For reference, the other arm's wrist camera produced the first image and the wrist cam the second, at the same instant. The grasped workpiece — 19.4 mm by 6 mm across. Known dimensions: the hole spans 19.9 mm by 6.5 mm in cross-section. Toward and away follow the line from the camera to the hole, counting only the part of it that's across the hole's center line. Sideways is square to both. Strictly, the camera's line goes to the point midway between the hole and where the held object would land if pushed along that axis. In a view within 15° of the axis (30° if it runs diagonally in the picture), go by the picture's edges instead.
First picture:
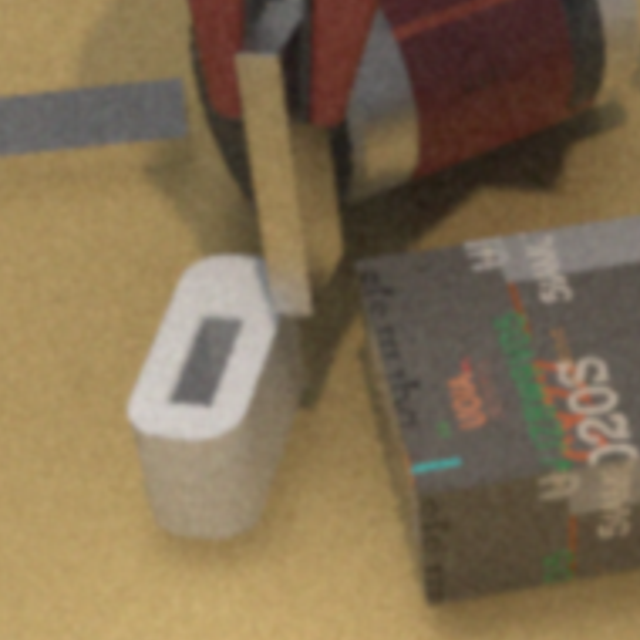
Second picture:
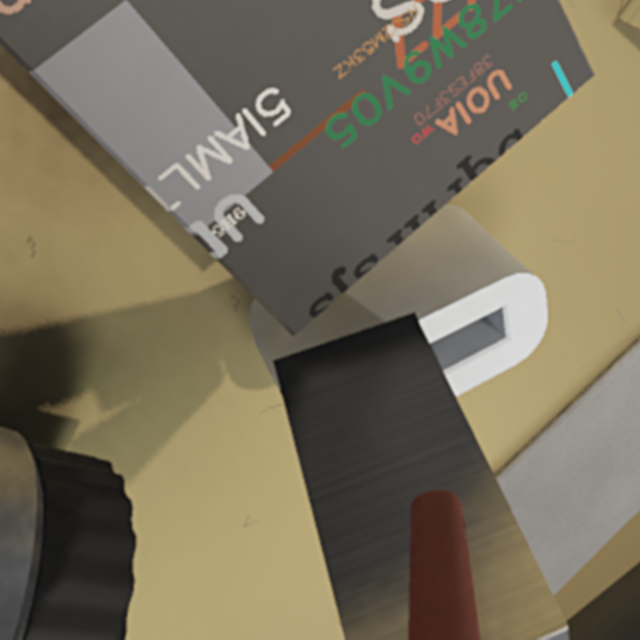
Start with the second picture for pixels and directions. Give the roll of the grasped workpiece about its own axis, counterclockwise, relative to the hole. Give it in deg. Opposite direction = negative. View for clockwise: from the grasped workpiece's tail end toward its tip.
0

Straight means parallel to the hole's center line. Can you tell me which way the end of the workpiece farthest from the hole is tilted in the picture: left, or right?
Left

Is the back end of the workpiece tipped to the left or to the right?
left

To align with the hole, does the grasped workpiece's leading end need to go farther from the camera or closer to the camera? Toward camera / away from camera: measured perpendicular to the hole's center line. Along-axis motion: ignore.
farther

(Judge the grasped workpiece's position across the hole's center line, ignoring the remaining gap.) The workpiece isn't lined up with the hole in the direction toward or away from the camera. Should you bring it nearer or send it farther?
Farther

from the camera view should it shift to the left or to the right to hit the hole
to the right
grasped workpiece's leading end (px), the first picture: x=308, y=283
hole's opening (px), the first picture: x=206, y=358
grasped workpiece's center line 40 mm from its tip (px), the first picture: x=275, y=35
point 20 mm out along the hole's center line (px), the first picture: x=187, y=253
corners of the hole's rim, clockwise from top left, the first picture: x=203, y=313, x=243, y=317, x=210, y=405, x=168, y=400
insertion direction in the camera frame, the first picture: [0.03, 0.65, 0.76]
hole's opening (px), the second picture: x=450, y=352
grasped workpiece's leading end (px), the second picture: x=348, y=350
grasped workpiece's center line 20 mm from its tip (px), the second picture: x=396, y=481
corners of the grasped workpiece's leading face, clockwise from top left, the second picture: x=272, y=359, x=414, y=311, x=419, y=342, x=281, y=390
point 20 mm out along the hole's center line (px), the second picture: x=530, y=451
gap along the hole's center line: 0.003 m
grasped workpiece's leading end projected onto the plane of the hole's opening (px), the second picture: x=339, y=337
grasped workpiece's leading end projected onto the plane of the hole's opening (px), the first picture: x=310, y=297

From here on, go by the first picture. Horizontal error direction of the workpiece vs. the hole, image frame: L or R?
R

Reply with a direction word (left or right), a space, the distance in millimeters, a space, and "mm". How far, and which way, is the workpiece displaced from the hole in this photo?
right 17 mm
